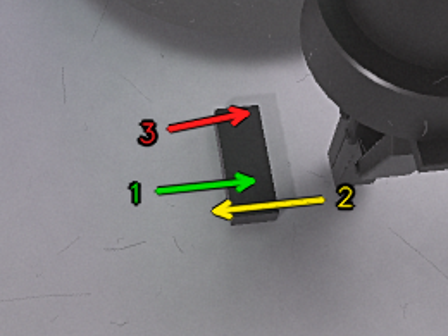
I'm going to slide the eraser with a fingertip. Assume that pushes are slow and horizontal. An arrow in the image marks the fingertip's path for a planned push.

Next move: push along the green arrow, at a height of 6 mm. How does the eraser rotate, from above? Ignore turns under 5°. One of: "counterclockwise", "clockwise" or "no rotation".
counterclockwise
